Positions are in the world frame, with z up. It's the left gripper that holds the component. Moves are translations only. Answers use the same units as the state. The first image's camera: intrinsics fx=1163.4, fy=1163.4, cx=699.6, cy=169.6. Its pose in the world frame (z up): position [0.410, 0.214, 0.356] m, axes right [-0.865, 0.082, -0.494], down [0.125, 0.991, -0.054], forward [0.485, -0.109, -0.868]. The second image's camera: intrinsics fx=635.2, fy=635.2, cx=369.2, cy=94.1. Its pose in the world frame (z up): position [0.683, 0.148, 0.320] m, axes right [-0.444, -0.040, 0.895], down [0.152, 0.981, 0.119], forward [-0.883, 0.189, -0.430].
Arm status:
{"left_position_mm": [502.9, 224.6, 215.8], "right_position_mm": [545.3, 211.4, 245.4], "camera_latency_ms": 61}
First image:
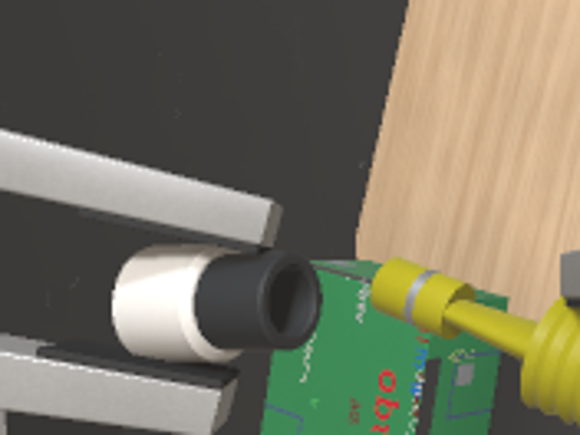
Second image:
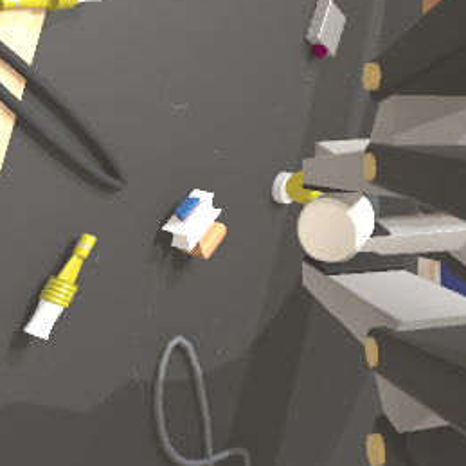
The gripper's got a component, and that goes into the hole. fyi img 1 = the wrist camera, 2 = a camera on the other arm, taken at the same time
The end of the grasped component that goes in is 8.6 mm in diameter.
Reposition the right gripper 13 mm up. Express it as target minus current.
[0.0, 0.0, 13.0]
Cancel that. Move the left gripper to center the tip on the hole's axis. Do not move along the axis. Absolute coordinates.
[499.7, 226.6, 233.6]
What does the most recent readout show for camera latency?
61 ms
